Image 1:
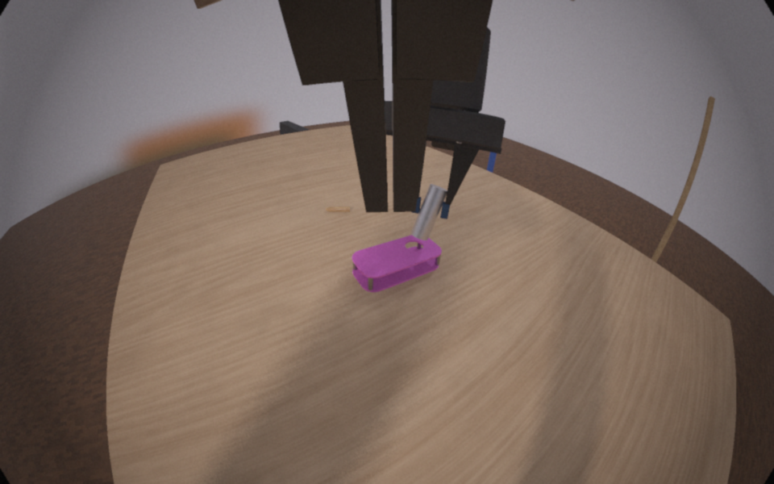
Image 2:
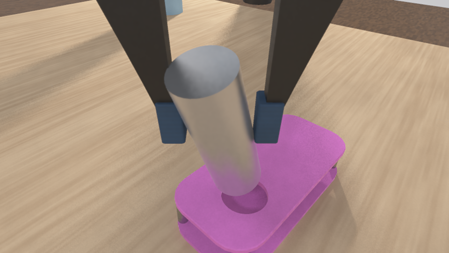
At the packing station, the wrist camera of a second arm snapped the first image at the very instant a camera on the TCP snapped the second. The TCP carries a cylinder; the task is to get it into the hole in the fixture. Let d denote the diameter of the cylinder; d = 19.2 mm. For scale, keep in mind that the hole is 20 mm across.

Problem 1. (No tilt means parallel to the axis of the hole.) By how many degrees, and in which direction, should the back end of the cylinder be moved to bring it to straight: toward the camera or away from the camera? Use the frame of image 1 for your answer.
15°, toward the camera
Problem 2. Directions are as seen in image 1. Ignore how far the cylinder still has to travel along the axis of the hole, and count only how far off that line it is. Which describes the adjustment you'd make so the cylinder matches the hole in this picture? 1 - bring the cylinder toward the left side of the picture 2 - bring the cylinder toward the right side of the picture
1
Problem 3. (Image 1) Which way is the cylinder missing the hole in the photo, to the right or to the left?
It's missing it to the right.
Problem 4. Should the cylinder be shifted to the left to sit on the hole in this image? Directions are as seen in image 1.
Yes
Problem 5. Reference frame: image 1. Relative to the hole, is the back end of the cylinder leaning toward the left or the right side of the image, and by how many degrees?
Toward the right side, 14 degrees
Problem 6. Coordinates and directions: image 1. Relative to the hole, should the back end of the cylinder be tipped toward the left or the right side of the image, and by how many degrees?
Toward the left side, 14 degrees
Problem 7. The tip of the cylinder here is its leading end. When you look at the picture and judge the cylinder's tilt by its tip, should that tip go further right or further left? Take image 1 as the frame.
The tip should go further right.
